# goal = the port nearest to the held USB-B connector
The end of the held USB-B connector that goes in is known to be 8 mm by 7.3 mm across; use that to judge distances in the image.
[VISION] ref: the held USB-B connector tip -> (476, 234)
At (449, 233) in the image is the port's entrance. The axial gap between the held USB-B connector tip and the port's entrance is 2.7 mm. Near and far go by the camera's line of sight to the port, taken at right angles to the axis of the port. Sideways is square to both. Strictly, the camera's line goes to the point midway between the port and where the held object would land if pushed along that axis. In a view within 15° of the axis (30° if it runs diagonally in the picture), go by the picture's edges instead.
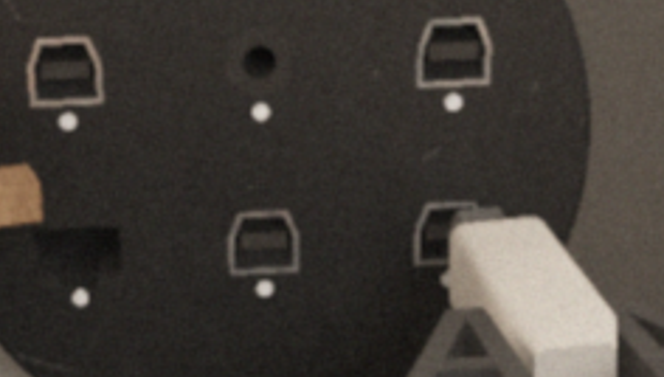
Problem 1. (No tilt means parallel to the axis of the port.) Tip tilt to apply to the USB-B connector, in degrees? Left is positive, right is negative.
-2°
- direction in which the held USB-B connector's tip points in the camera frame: [-0.06, -0.42, 0.90]
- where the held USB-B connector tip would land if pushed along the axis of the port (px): (473, 227)
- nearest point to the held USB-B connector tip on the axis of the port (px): (453, 239)
